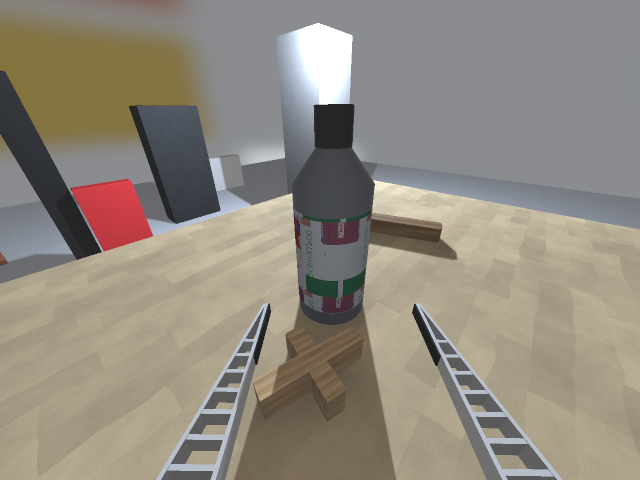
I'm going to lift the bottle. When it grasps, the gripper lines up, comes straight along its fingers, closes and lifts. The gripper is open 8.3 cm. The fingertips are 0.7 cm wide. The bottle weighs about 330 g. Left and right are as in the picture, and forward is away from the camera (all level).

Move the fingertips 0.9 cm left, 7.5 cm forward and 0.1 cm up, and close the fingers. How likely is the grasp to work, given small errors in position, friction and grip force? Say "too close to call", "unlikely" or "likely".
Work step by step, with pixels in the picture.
Open fingertips: (276, 243) and (372, 243)
Their height above the table: 7.4 cm
Way in: clear.
The fingers overlap it by 2.4 cm from their tips.
Width at the pads: 6.1 cm
Once gripped, the pads press on it about 20° from head-on.
Weight: about 330 g
Center of mass: (331, 239)
The pads can hold that.
Answer: likely

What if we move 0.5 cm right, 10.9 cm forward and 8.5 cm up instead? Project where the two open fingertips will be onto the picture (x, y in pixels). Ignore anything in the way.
(290, 133) and (391, 132)

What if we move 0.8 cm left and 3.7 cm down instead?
(263, 348) and (390, 349)
